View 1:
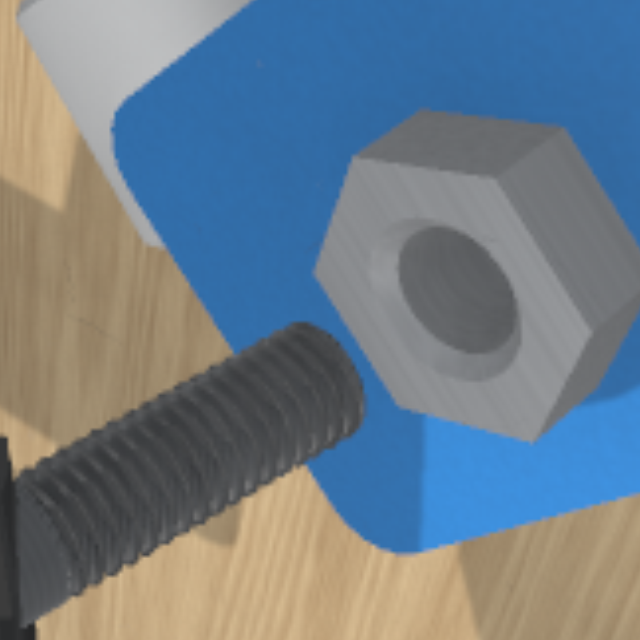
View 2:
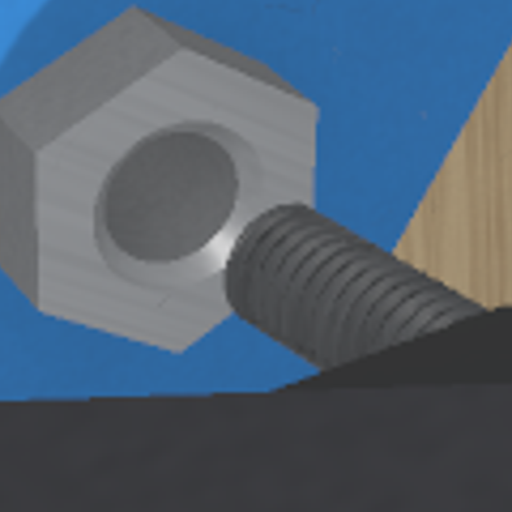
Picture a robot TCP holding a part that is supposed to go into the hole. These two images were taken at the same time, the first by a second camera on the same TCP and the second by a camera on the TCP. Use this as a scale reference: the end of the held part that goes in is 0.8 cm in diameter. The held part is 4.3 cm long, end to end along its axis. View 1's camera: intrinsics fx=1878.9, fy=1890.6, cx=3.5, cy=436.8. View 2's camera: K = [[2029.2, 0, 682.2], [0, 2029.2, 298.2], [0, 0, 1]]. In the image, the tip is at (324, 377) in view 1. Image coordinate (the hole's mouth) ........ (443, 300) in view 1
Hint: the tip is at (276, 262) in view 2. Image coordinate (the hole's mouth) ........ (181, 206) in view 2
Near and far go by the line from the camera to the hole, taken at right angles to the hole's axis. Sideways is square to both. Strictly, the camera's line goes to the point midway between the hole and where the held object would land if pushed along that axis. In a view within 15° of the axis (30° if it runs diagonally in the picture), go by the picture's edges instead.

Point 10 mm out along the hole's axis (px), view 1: (343, 378)
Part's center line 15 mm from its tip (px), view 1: (130, 487)
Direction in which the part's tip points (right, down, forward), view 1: [0.81, -0.43, 0.39]
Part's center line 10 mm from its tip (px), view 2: (382, 328)
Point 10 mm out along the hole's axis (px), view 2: (256, 277)
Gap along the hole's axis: 10 mm
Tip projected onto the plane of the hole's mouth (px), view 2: (198, 191)
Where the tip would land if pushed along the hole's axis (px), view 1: (425, 299)

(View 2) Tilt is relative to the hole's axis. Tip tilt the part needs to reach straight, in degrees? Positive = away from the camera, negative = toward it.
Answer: +4°

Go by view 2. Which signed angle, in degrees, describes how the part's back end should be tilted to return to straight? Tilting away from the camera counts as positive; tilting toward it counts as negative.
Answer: -4°

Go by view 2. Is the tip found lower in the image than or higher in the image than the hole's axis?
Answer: Higher

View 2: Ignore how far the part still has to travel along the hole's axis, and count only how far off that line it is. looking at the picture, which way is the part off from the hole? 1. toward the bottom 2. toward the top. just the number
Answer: 2

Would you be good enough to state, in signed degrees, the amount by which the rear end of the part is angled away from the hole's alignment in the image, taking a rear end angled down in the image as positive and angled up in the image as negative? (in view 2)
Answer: -8°
